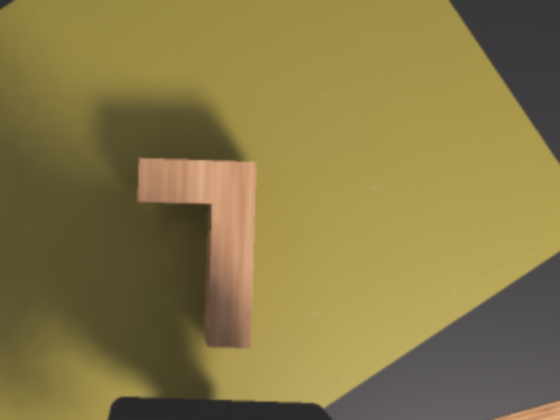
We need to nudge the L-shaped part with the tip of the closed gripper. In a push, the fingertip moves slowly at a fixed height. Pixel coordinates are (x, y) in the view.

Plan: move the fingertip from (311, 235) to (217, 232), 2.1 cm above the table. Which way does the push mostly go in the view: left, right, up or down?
left

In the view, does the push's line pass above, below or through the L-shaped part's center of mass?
Through it

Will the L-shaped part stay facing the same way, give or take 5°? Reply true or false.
true
